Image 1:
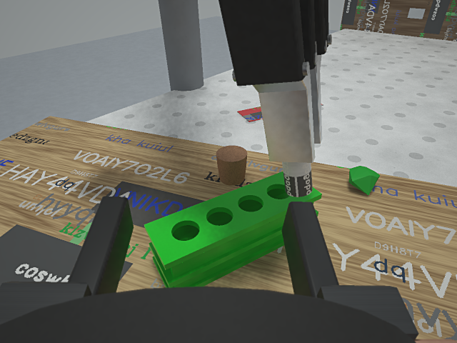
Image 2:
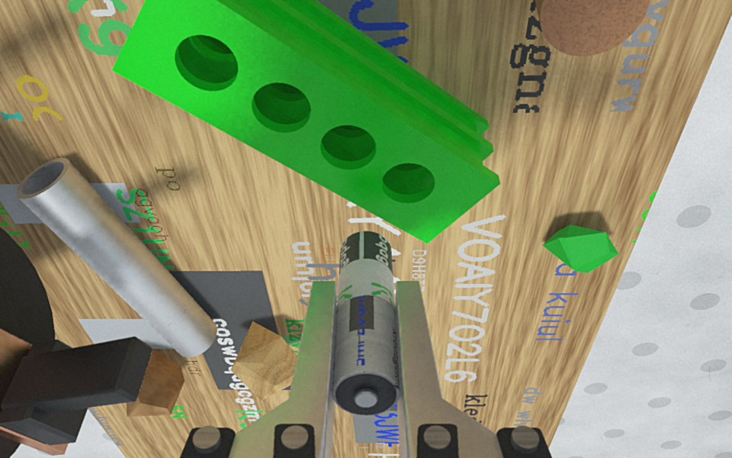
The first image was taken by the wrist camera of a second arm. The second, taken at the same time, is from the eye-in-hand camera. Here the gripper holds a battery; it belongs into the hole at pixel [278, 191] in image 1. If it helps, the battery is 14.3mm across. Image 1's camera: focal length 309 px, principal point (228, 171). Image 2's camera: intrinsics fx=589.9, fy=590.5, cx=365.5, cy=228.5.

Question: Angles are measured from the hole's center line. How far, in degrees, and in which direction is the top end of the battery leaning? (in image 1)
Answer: 10° to the left
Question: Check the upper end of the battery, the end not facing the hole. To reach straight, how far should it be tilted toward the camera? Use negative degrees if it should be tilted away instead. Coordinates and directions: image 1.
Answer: 4°
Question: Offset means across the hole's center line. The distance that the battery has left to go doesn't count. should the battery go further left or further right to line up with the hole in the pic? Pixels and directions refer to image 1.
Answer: further left
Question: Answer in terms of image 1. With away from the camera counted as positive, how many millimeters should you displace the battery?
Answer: 14 mm
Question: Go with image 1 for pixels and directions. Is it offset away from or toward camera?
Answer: Toward
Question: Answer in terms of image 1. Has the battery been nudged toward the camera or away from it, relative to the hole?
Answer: Toward it
